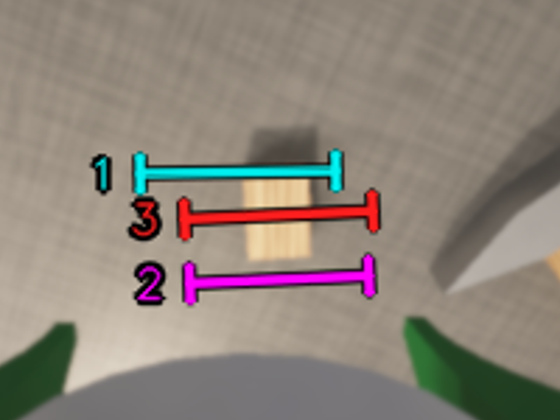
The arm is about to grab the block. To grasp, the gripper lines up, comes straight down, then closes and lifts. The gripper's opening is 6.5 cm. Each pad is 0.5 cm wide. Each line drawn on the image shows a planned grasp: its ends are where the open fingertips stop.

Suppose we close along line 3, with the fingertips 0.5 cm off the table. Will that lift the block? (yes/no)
yes
